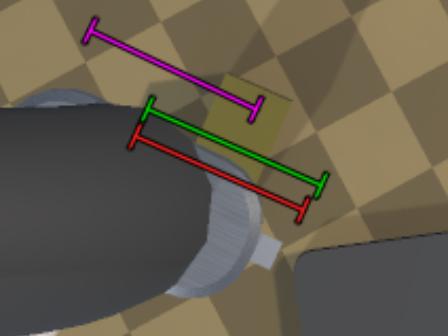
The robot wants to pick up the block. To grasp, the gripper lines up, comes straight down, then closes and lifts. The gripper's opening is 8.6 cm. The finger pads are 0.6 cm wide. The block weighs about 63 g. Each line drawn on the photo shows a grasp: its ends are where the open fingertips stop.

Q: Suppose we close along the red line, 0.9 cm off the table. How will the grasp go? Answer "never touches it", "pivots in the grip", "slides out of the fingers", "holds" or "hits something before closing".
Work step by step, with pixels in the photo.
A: Open fingertips: (135, 136) and (303, 210)
Way in: clear.
The fingers overlap it by 2.7 cm from their tips.
Width at the pads: 3.2 cm
Once gripped, the pads press on it head-on.
Weight: about 63 g
Center of mass: (234, 144), 1.6 cm horizontally from the middle of where it's gripped
The pads can hold that.
Answer: holds
